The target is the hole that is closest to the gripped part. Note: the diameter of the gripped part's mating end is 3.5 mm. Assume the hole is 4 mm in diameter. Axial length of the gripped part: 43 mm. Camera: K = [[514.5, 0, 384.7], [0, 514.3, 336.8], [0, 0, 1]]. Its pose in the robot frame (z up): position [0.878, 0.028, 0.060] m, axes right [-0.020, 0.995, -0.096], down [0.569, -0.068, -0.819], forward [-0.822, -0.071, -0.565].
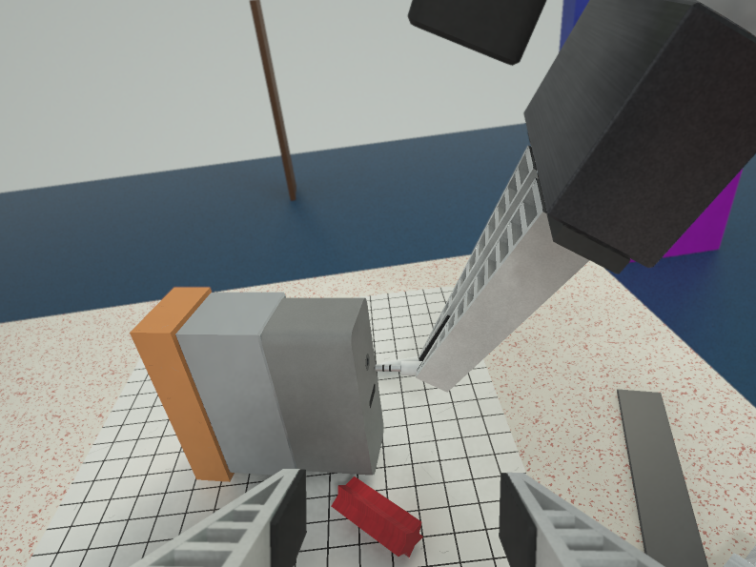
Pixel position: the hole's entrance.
(367, 361)

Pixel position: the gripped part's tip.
(374, 367)

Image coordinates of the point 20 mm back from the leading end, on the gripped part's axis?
(413, 368)

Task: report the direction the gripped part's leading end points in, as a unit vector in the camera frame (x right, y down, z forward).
[-0.98, 0.00, 0.18]

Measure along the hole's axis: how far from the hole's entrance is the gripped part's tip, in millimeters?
3.5 mm

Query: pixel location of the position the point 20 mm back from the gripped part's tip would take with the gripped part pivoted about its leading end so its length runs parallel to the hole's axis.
(413, 368)

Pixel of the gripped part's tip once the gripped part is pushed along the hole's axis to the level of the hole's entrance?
(368, 367)

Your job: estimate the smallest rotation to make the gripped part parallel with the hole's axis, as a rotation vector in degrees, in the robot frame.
[0, 0, -1]

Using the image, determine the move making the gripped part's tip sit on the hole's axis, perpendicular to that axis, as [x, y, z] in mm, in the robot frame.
[-0.4, 0.1, 3.5]

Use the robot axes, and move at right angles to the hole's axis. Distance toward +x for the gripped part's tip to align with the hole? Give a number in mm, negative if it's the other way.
-0.4

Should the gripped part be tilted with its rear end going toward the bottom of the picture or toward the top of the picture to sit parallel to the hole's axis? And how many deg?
Down, 0.6°

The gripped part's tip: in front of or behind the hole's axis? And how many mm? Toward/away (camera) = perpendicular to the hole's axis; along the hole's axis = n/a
Hard to tell from this view: somewhere between 4.0 mm in front and 6.0 mm behind. I'd look again from closer, or from another side.

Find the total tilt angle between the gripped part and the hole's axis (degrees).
0.7°
